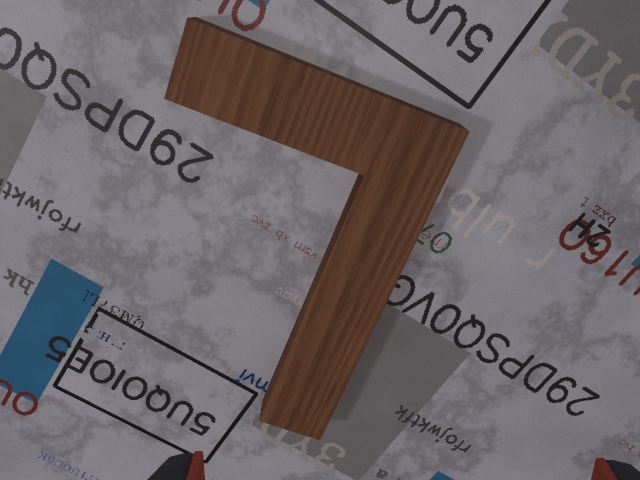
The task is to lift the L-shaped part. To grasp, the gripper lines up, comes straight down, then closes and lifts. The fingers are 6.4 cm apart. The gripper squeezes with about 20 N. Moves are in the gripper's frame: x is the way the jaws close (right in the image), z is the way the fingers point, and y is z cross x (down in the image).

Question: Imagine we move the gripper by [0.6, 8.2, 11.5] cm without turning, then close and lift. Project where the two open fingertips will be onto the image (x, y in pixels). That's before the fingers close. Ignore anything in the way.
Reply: [286, 420] and [446, 423]

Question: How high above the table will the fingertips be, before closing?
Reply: 0.4 cm

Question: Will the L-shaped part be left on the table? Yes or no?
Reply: Yes

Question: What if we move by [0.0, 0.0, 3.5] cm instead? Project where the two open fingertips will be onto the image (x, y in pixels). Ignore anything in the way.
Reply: [235, 350] and [523, 354]
